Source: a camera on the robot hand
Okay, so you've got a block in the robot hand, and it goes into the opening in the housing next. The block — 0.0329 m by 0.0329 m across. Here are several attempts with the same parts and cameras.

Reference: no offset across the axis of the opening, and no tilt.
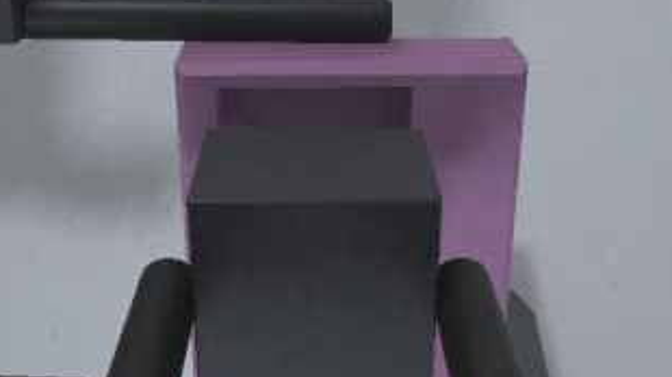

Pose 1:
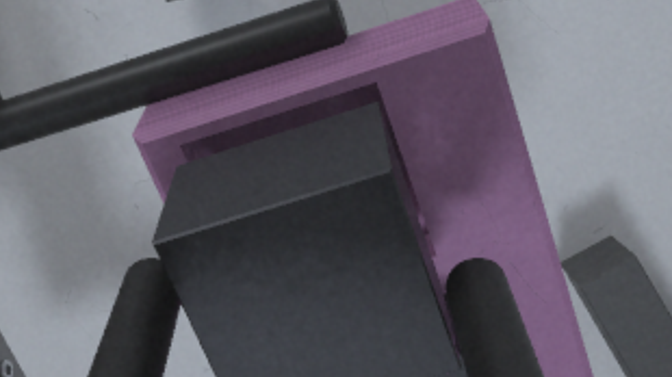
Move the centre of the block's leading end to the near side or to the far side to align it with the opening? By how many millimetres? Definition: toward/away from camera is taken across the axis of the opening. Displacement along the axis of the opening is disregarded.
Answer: 0 mm
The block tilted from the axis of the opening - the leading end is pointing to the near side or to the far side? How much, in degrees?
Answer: 0°
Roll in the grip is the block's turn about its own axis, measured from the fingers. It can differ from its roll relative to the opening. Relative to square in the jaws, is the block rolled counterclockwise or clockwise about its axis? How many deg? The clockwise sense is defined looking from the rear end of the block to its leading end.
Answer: Counterclockwise, 19°
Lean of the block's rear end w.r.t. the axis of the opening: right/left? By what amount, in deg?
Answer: 0°
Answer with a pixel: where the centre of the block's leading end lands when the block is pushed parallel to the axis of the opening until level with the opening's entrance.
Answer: (311,202)
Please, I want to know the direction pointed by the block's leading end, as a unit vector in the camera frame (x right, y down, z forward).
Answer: [0.01, -0.33, 0.94]
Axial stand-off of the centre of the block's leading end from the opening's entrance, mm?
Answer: 6 mm

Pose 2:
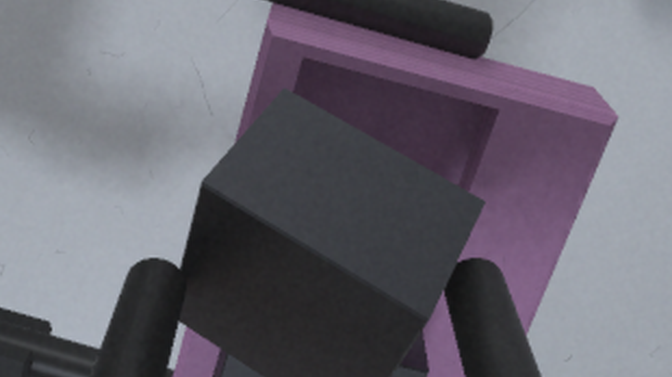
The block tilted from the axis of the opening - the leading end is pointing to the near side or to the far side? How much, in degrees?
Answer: Near side, 15°
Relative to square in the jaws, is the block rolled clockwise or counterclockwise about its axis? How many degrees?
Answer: Clockwise, 16°
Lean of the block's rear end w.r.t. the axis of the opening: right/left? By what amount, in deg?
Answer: Left, 27°
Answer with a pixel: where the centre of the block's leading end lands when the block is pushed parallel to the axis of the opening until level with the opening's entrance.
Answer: (350,172)
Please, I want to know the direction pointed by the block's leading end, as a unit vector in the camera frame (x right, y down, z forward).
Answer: [0.46, -0.52, 0.72]
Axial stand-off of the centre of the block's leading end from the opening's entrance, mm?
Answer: 13 mm

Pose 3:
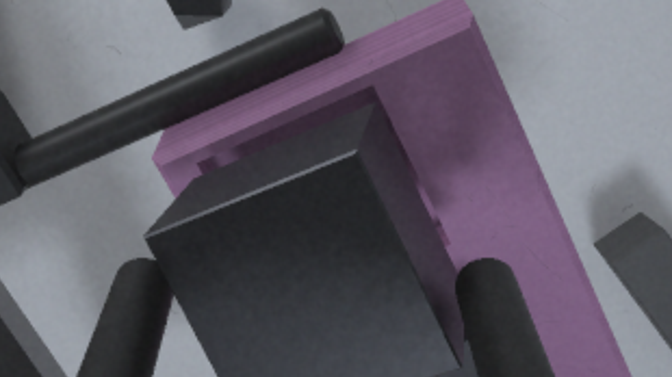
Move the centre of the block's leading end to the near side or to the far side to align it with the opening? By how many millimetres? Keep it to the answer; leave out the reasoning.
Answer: Far side, 2 mm
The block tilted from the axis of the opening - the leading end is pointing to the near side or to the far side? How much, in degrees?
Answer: Far side, 6°
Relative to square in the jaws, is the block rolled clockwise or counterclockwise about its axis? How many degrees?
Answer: Counterclockwise, 26°
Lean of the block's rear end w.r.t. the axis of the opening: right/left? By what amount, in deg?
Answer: Left, 10°
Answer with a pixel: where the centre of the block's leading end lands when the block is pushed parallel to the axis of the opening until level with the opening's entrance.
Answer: (326,192)
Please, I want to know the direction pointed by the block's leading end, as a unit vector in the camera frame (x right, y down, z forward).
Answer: [0.19, -0.23, 0.95]
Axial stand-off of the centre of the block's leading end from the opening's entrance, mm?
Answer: 13 mm

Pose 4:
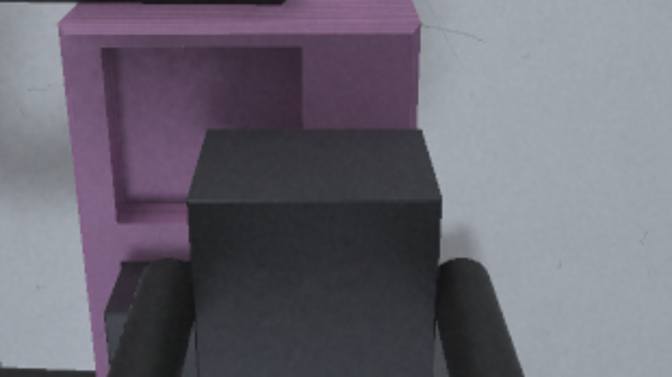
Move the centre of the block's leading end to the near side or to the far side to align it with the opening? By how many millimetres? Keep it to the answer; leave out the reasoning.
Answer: Near side, 5 mm
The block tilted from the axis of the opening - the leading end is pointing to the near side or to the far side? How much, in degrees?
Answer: 0°
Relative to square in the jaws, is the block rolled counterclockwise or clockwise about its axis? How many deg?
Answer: 0°
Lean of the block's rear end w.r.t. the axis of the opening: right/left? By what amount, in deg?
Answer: 0°
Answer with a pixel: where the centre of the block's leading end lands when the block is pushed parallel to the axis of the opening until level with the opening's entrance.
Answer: (314,179)
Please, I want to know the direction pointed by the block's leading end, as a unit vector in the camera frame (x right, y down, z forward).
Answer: [0.01, -0.34, 0.94]
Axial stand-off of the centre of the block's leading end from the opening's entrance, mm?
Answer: 15 mm

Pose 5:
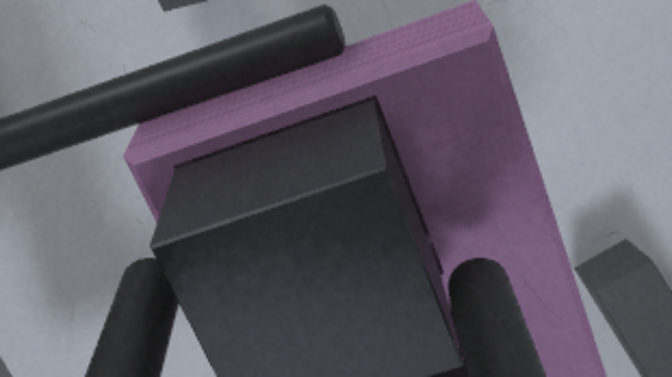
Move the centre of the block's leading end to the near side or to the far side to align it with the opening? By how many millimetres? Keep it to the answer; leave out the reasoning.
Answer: 0 mm
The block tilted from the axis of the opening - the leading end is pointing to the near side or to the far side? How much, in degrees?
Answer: 0°
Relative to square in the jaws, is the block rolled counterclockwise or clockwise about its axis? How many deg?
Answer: Counterclockwise, 21°
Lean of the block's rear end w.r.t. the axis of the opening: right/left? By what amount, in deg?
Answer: 0°
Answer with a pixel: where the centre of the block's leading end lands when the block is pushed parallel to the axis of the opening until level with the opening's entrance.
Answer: (310,221)
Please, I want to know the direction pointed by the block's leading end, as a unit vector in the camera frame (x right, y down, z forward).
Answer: [0.01, -0.33, 0.94]
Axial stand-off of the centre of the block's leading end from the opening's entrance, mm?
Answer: 0 mm

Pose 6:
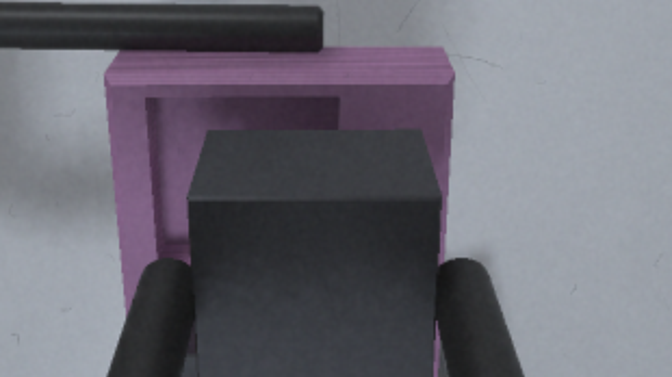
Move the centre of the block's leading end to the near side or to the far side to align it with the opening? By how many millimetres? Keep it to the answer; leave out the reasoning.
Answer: Far side, 3 mm
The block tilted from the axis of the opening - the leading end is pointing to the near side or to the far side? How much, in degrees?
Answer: Far side, 1°
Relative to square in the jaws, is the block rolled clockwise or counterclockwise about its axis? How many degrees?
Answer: 0°
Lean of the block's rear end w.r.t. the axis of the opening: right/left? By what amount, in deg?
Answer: 0°
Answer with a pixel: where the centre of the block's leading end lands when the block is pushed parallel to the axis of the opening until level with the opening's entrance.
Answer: (314,176)
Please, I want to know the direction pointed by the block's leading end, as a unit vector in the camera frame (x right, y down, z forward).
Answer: [0.01, -0.32, 0.95]
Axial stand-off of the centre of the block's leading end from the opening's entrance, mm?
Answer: 16 mm
